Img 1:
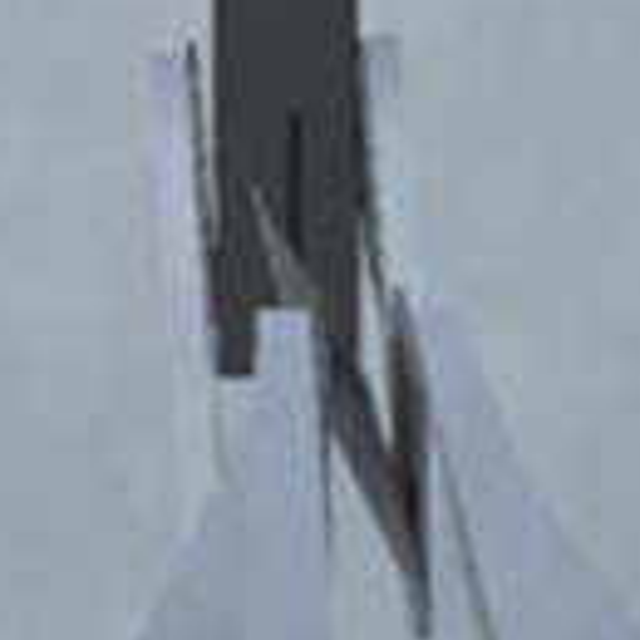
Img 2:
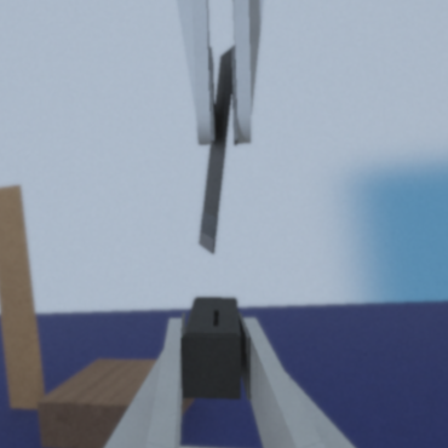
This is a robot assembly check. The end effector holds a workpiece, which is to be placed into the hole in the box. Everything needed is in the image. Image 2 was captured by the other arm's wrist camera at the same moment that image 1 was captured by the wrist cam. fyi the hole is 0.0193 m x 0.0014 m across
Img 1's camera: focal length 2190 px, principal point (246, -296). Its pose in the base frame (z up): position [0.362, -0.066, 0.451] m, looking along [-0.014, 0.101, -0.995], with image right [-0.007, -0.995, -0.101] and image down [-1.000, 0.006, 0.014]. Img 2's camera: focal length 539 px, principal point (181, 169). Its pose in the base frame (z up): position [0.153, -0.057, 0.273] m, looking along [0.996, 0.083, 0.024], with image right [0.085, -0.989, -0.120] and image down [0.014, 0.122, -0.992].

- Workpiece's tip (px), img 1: (273, 272)
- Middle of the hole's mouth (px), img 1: (295, 209)
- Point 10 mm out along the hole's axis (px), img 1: (299, 234)
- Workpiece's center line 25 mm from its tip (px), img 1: (319, 357)
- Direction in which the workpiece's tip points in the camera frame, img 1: [-0.13, -0.01, 0.99]
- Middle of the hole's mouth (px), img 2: (216, 317)
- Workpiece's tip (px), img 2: (205, 249)
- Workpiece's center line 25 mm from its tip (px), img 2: (215, 162)
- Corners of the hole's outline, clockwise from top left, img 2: (214, 309), (219, 309), (218, 326), (212, 326)
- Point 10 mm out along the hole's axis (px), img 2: (215, 282)
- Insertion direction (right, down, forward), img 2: [0.01, 1.00, -0.03]
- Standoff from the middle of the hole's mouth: 19.6 mm
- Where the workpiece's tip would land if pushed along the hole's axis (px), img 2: (206, 317)
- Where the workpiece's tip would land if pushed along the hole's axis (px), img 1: (268, 220)
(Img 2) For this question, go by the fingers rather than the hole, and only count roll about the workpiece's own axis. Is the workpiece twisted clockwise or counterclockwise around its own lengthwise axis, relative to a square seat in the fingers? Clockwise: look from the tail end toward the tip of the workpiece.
Counterclockwise
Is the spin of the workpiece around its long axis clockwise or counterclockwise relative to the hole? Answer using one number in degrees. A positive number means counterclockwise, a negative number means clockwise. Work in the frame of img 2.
+15
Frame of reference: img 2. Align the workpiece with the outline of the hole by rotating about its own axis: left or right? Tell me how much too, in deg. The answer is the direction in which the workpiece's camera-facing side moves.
15° left
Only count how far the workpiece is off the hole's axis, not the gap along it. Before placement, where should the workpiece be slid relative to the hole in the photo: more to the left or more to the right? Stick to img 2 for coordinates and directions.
It should be slid more to the right.
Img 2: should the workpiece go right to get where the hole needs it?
yes
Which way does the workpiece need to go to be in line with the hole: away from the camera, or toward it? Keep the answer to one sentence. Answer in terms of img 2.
It needs to go away from the camera.
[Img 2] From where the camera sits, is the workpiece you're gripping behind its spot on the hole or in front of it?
In front
